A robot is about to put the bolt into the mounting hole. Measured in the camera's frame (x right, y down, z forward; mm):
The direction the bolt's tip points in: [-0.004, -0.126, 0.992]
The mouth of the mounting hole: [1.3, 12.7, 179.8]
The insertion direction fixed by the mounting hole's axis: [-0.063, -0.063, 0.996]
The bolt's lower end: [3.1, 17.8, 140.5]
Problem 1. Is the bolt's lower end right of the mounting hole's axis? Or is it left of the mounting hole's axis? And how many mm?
left, 0.6 mm
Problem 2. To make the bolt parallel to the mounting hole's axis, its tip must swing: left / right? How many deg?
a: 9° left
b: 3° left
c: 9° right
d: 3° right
b
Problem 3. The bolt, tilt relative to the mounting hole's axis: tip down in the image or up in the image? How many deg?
up, 4°
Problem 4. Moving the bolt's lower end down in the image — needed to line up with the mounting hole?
no
